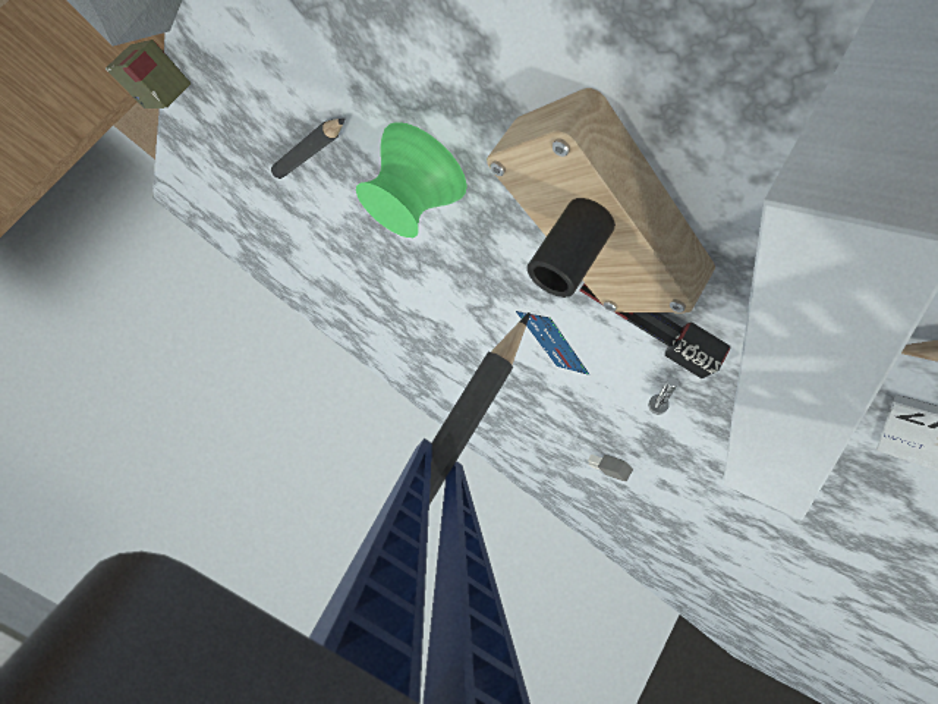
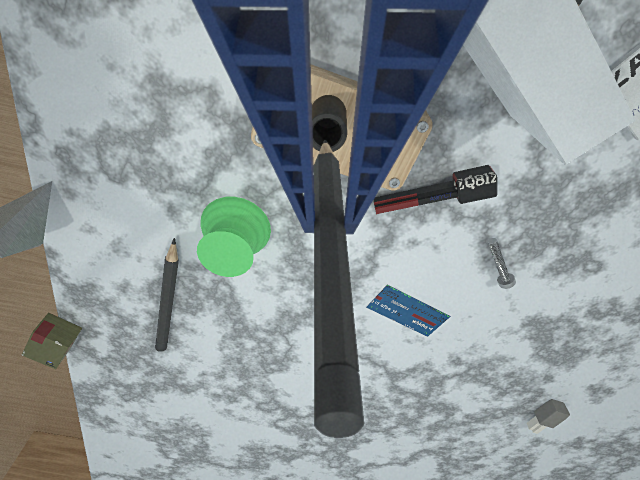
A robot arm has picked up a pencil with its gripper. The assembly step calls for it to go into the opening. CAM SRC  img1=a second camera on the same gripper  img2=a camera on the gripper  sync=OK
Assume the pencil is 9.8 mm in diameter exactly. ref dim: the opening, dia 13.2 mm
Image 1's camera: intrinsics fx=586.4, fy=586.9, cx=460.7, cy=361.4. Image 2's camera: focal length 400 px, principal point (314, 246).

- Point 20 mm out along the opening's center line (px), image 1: (519, 326)
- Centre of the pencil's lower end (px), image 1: (529, 313)

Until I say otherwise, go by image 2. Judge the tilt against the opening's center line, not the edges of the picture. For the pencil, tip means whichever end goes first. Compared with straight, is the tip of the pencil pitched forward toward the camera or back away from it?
The tip is pitched forward toward the camera.

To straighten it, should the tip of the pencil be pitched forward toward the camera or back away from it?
The tip should be pitched back away from the camera.
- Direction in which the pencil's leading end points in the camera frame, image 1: [0.52, -0.84, 0.16]
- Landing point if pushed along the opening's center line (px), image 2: (326, 128)
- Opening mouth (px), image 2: (326, 133)
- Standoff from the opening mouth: 15 mm

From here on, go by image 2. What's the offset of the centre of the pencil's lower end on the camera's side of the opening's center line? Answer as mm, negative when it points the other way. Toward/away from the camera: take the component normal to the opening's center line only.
2
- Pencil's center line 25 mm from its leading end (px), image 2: (326, 172)
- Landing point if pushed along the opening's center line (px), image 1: (552, 278)
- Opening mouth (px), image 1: (549, 280)
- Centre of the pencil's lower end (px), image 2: (325, 141)

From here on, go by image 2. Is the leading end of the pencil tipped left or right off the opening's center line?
Left
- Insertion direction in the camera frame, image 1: [0.54, -0.80, 0.27]
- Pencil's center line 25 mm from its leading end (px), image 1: (490, 376)
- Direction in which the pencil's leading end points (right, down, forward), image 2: [0.00, -0.66, 0.75]

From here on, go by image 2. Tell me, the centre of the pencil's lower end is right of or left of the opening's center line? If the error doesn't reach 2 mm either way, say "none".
none

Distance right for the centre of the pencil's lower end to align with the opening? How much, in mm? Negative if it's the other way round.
0
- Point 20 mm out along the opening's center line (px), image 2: (325, 150)
